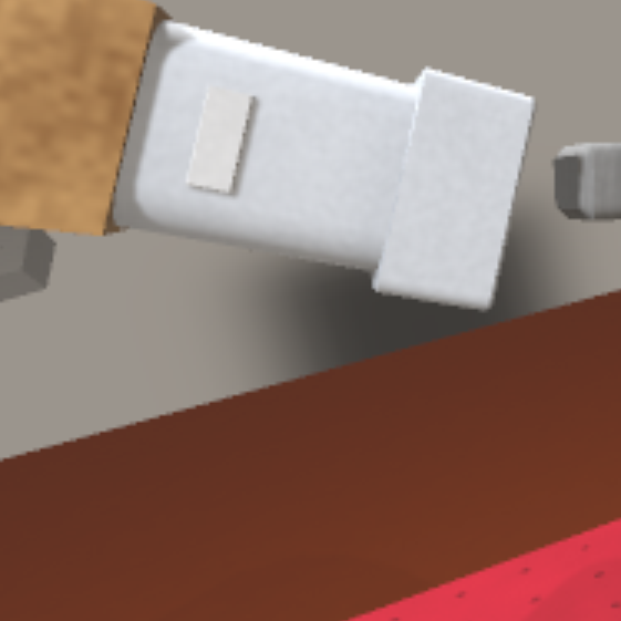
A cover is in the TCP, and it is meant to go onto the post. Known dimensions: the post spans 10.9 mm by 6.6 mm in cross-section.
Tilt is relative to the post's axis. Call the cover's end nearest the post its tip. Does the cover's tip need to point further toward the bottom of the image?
No

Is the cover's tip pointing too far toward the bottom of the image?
Yes

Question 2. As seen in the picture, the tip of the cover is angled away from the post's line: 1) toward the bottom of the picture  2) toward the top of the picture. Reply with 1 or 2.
1

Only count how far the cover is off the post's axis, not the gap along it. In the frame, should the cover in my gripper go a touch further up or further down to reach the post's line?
up

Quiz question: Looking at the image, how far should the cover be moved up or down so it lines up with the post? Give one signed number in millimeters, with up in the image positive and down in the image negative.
+1 mm

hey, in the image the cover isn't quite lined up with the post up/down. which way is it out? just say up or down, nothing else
down
